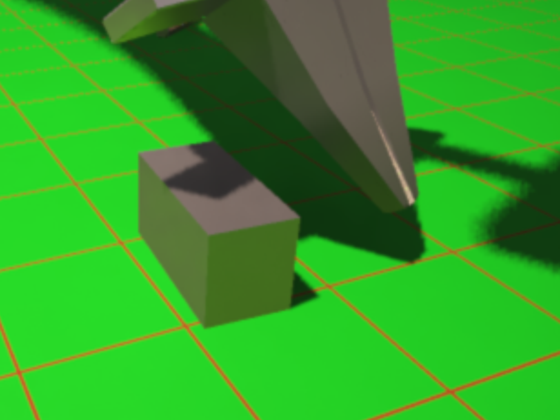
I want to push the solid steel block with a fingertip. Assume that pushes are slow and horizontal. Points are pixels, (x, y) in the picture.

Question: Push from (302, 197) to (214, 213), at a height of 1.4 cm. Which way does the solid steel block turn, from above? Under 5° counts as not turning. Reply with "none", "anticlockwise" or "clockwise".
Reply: anticlockwise
